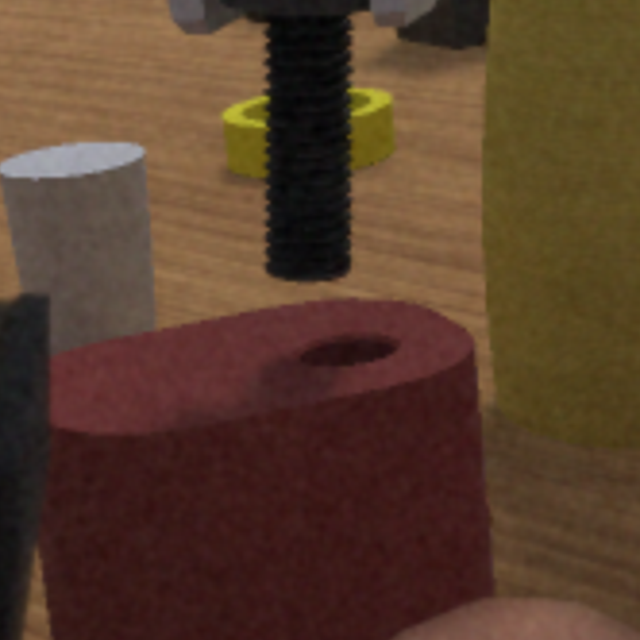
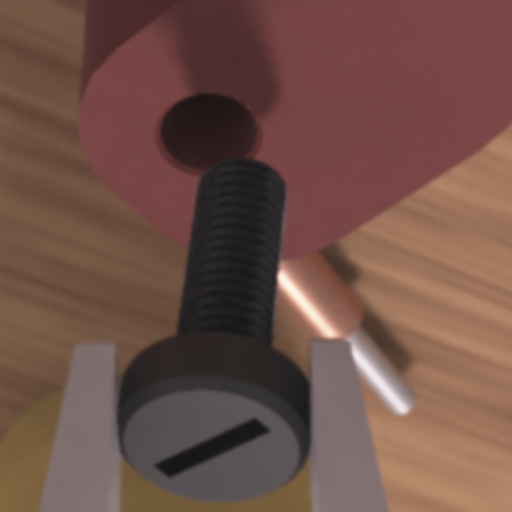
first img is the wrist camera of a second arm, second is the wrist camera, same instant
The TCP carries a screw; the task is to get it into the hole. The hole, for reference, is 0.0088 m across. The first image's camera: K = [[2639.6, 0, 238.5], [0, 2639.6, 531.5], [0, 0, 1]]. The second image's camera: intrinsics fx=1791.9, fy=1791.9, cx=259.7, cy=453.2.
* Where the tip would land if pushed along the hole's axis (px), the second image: (241, 135)
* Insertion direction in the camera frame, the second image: [-0.02, -0.76, 0.65]
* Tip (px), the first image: (307, 271)
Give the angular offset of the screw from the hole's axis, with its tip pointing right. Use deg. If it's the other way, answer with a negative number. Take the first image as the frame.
-6
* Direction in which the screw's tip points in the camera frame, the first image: [0.01, 0.93, 0.36]
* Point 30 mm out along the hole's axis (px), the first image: (313, 12)
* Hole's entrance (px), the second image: (208, 135)
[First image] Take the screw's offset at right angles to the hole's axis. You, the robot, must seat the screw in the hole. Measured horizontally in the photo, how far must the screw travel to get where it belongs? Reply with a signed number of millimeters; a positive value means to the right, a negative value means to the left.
+3 mm
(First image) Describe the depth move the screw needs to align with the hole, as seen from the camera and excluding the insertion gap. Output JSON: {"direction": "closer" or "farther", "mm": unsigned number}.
{"direction": "closer", "mm": 1}
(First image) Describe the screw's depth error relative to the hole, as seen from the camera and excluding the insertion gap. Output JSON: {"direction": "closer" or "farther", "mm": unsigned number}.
{"direction": "farther", "mm": 1}
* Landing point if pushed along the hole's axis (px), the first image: (316, 349)
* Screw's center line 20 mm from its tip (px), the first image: (308, 45)
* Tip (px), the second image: (242, 188)
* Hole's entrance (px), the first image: (346, 349)
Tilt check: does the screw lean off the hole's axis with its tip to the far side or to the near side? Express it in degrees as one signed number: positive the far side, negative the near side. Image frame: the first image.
+1
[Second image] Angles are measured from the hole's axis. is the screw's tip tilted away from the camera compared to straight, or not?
no
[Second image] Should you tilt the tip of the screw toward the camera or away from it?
away
